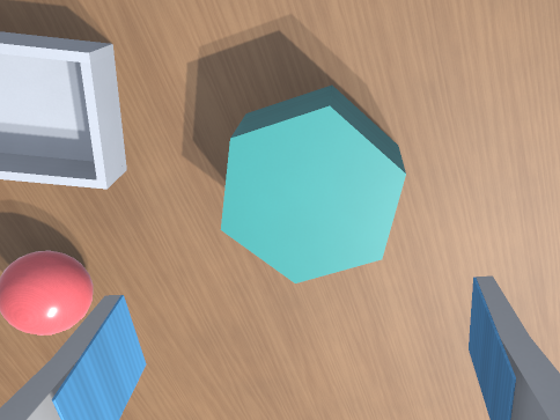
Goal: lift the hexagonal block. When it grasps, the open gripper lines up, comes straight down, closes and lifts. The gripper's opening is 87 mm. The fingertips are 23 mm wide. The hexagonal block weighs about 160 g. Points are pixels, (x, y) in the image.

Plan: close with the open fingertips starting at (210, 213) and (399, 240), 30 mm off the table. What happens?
It's held firmly, and lifts cleanly.
